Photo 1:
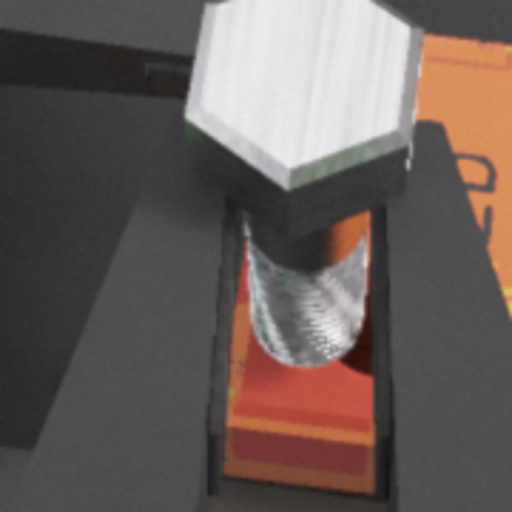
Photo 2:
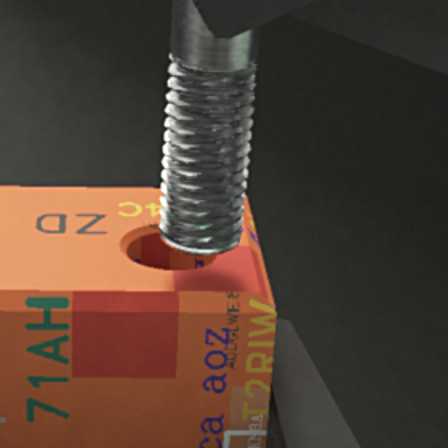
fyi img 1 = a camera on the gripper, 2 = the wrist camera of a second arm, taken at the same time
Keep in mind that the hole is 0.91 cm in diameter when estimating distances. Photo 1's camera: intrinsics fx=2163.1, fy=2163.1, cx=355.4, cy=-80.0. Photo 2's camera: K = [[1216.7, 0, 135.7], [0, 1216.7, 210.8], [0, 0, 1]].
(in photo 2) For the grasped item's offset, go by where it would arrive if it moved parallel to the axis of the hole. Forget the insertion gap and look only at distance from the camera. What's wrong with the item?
Too close to the camera.

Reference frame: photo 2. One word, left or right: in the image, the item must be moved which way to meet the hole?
left

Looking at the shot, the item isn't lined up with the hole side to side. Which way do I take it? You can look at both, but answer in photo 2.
Left

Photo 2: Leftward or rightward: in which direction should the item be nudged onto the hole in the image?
Leftward
